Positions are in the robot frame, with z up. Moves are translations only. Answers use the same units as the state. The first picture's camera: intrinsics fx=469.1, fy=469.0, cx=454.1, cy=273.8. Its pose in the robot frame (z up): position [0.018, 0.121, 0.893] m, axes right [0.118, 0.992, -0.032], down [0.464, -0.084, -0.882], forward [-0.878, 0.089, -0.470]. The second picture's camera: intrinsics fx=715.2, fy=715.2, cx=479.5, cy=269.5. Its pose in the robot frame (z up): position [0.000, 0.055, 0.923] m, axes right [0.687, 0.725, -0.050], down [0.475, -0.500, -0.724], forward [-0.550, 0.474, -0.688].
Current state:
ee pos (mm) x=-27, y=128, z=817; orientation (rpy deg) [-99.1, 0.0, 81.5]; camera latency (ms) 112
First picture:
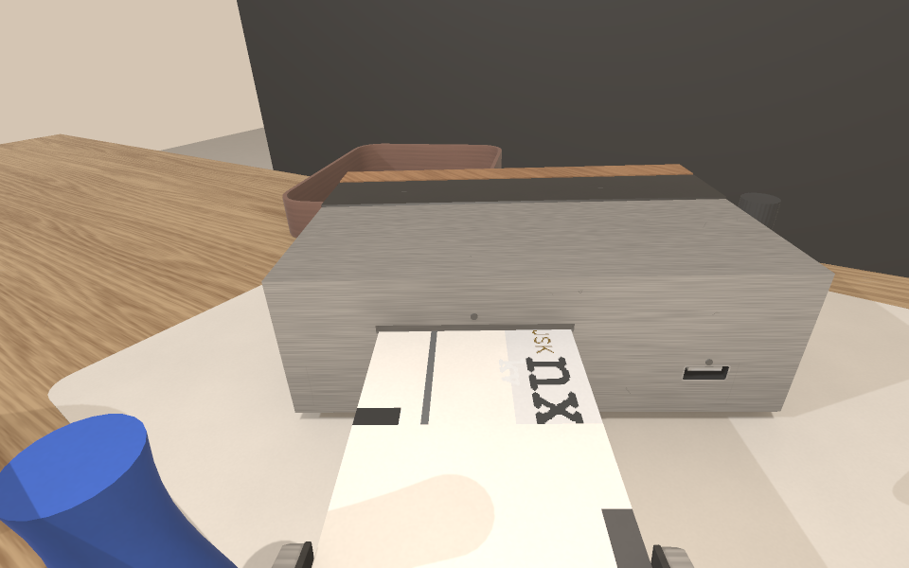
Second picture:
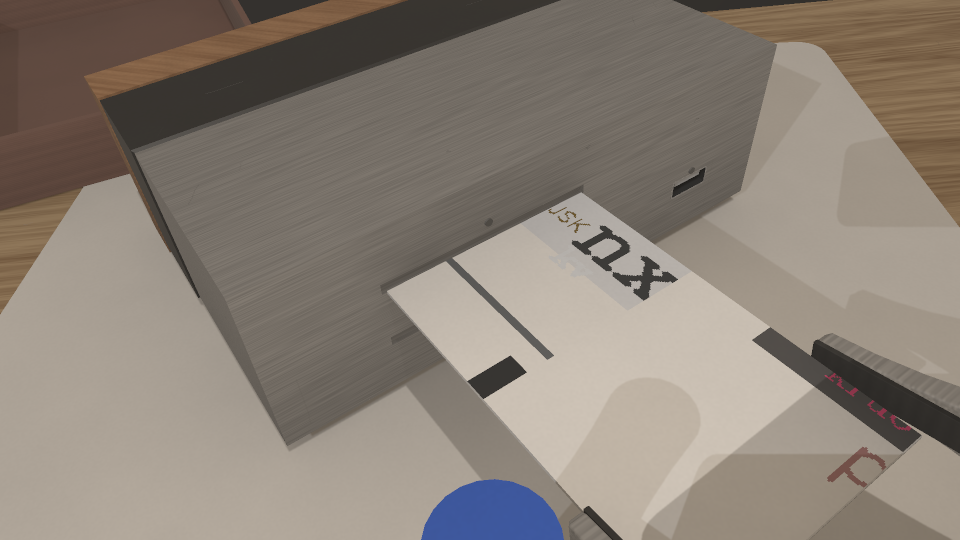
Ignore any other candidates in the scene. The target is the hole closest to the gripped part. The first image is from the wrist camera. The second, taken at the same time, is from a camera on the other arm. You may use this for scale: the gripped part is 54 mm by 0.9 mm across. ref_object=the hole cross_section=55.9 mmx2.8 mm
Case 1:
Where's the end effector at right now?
x=-27, y=128, z=817

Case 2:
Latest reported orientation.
[-99.1, 0.0, 81.5]

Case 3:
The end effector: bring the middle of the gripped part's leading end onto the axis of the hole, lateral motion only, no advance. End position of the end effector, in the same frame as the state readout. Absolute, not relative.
x=-27, y=128, z=818
